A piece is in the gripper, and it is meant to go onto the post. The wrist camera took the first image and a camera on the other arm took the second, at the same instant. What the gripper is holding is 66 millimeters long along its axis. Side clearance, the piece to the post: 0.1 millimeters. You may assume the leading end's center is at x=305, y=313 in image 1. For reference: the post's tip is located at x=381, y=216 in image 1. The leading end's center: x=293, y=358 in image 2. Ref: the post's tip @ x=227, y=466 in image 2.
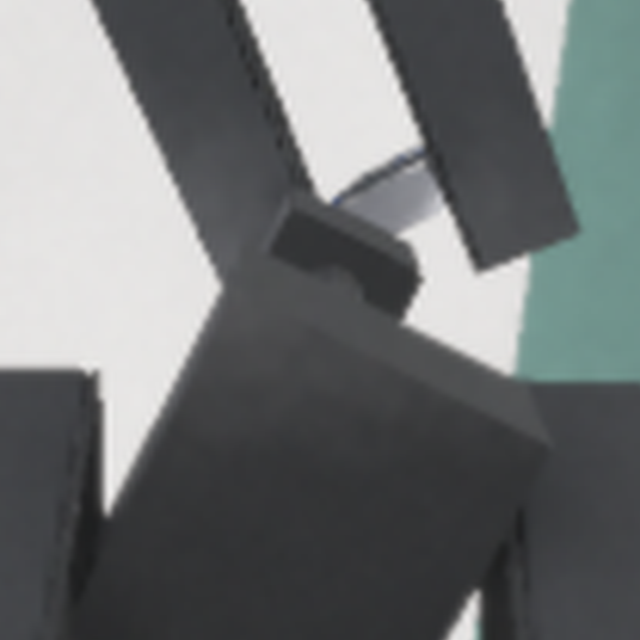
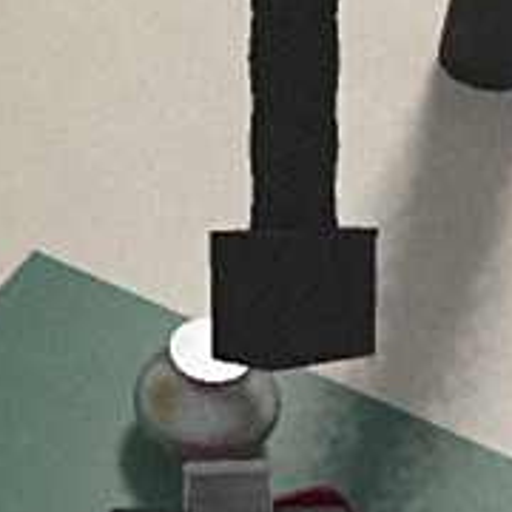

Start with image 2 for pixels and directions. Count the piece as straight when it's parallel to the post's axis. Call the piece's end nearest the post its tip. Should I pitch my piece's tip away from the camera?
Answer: Yes.
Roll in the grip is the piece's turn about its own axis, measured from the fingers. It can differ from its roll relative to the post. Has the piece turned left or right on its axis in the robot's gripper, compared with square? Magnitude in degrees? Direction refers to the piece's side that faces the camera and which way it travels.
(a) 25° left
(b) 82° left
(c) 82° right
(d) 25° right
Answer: a
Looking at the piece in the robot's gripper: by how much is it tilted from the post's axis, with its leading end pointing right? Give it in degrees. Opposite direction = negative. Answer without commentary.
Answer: 0
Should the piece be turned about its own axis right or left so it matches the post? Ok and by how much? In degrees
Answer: Left, 35°
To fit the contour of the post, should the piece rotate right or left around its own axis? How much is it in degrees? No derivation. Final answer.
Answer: Left, 35°
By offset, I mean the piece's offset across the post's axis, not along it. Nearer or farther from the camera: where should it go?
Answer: nearer
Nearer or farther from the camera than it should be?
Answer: farther
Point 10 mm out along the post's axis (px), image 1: x=379, y=220
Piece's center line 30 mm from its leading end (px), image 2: x=294, y=56
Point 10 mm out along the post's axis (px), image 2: x=226, y=374
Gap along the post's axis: 10.6 mm
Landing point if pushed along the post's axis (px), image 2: x=292, y=454
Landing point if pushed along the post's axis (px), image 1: x=311, y=303
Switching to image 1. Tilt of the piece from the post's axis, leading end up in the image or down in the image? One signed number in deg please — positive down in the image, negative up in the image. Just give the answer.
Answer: -5
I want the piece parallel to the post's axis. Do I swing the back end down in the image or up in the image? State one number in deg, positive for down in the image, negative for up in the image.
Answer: -5
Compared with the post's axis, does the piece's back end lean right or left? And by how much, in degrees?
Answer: Right, 2°
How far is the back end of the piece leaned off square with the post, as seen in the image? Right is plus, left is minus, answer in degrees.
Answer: 2°
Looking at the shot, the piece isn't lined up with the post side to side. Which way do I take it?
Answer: Right
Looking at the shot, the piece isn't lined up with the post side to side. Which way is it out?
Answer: Left
